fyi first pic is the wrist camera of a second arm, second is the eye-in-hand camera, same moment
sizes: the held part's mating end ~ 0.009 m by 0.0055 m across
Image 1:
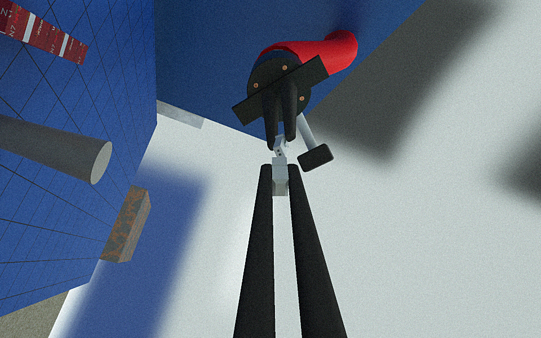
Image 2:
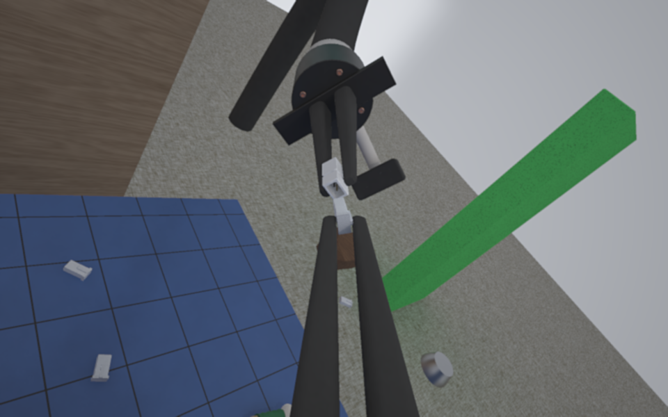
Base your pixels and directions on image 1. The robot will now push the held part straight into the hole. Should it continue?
Not yet. Tilt the held part's rear end 8.6 degrees left and 5.2 degrees to the near side, pivoting on its tip. Twist it 25.3 degrees counterclockwise, as seen from its rear end. Move the held part 0.6 mm left and 1.7 mm to the far side. Then push it straight in.
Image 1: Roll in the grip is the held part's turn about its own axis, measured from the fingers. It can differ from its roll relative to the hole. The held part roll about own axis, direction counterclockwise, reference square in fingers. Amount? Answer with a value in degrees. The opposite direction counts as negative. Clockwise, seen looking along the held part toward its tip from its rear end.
+6.7
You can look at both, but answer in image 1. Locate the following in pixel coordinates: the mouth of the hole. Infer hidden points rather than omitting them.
(278, 165)
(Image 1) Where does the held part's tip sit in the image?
(279, 152)
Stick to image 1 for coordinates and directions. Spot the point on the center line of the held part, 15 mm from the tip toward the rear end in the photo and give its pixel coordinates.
(281, 142)
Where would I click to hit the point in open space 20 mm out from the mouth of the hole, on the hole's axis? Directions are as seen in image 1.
(278, 148)
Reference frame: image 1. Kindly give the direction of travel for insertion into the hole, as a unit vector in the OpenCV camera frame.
[0.00, 0.58, -0.82]
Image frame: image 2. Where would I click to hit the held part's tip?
(338, 205)
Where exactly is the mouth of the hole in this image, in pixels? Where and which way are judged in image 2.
(335, 190)
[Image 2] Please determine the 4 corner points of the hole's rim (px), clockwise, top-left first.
(326, 186), (336, 181), (345, 194), (335, 199)
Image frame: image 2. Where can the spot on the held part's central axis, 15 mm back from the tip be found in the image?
(343, 220)
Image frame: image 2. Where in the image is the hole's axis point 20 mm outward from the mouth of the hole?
(337, 213)
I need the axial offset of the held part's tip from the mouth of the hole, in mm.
11.7 mm
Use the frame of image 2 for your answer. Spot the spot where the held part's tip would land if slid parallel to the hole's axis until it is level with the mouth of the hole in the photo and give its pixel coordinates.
(338, 192)
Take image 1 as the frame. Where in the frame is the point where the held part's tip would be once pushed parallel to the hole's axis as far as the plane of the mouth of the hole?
(279, 162)
